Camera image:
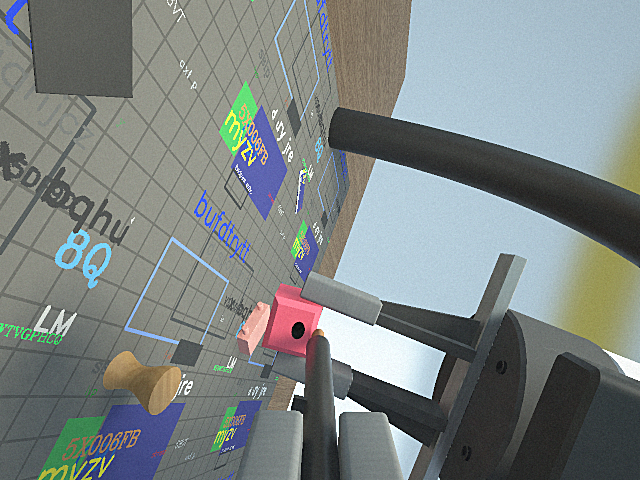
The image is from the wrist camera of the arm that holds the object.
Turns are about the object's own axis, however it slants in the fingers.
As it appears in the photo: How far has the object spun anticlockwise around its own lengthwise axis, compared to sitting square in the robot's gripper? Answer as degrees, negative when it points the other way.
-14
